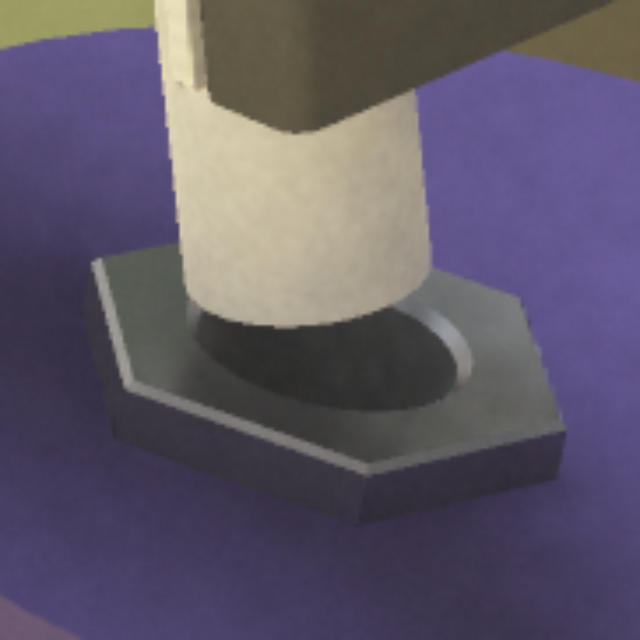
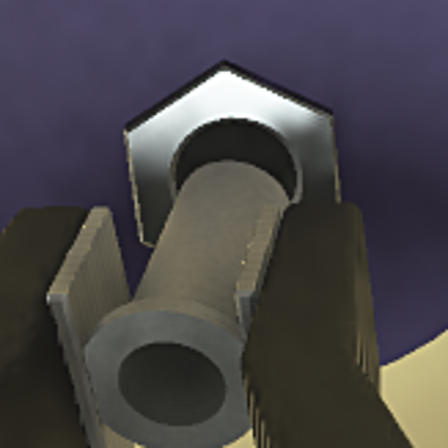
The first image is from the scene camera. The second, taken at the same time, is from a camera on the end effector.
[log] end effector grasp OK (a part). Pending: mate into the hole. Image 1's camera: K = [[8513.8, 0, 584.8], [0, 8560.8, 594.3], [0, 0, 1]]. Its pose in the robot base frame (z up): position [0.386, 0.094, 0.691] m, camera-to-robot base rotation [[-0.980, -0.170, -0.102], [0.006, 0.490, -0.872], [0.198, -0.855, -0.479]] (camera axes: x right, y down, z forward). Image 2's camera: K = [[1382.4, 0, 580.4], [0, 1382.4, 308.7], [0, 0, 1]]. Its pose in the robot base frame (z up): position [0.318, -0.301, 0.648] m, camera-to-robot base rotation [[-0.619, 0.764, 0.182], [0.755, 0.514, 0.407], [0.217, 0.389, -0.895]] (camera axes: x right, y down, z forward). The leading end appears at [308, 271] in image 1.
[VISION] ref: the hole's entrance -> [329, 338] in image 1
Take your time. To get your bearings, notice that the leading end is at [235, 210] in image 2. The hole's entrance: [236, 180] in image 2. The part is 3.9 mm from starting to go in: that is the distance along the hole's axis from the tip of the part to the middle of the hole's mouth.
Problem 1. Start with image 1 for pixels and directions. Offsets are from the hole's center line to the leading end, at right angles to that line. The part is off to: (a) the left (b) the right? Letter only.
a
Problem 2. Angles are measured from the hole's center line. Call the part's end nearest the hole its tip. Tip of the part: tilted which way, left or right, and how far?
15.9° to the right
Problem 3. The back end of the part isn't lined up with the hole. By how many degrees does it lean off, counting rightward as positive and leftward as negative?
-15.9°
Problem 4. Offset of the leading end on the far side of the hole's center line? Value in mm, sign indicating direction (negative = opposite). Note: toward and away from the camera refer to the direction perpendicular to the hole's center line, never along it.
-1
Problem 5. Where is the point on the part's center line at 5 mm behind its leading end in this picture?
[298, 177]
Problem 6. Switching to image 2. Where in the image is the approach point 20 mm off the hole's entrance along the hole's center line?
[235, 244]
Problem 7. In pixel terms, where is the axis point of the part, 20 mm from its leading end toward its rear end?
[196, 317]
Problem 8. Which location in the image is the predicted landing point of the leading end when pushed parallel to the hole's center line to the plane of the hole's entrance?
[235, 198]
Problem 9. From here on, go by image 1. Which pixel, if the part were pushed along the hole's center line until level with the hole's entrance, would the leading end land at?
[293, 342]
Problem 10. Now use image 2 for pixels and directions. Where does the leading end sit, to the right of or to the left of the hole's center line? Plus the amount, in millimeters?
0 mm
